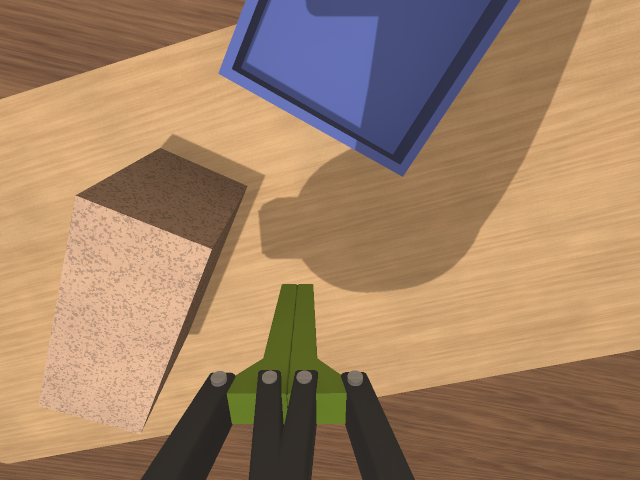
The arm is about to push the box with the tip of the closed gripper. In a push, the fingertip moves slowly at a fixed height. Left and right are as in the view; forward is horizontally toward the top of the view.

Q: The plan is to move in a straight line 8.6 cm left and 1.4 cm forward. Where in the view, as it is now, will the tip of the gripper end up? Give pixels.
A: (93, 269)

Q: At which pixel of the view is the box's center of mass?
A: (150, 288)

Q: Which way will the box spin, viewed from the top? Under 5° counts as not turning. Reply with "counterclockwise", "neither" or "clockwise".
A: counterclockwise

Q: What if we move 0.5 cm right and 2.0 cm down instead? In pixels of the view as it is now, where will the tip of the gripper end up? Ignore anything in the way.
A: (311, 272)

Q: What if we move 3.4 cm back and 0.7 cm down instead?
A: (301, 345)

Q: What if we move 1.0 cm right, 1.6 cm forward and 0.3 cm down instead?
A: (319, 261)
